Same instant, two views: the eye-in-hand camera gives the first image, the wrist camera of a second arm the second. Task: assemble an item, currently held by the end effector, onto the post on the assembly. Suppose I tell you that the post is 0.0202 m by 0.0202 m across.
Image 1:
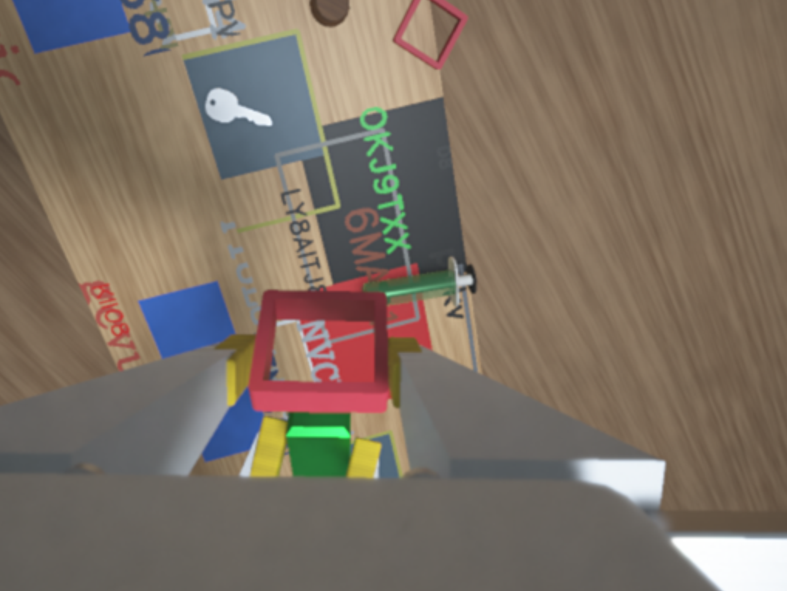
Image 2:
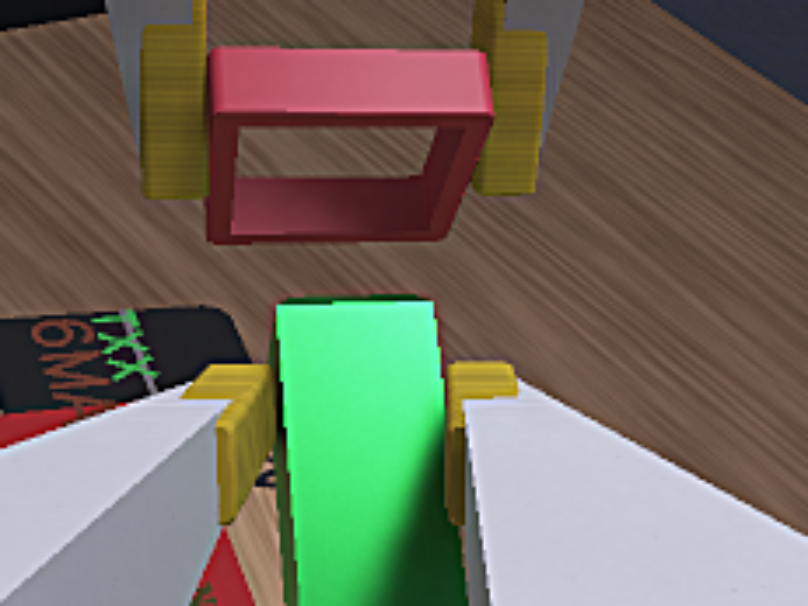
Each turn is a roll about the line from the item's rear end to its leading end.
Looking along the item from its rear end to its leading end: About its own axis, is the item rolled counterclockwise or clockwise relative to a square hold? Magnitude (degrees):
0°

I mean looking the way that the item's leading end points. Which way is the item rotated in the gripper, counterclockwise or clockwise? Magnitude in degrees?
0°
